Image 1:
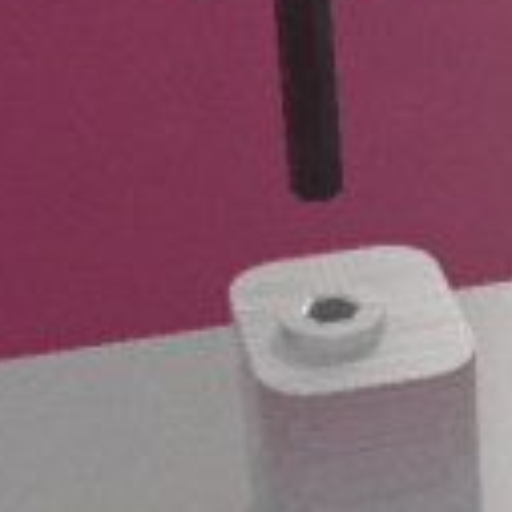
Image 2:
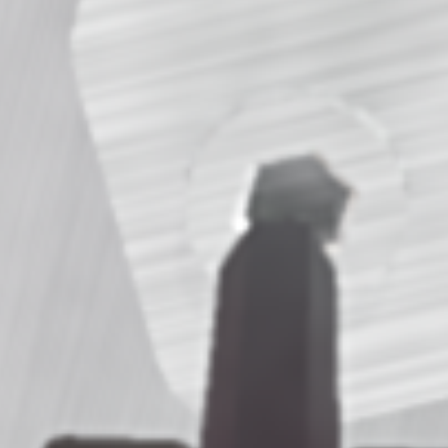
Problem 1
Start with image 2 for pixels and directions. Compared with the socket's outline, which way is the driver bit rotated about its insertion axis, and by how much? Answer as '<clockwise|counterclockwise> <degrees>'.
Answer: clockwise 17.0

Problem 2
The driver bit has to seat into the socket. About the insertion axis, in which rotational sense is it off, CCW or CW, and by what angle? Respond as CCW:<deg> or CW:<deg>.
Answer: CW:17.0

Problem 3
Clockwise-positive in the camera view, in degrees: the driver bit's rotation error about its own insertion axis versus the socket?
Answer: 17.0°

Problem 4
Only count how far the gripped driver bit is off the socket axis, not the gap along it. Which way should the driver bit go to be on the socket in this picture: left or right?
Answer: right

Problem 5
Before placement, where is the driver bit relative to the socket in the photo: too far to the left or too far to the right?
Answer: It's too far to the left.

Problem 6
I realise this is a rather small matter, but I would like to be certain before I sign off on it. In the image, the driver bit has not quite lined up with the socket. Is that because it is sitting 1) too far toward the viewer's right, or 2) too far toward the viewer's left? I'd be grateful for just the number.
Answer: 2

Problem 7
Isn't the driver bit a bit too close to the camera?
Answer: Yes
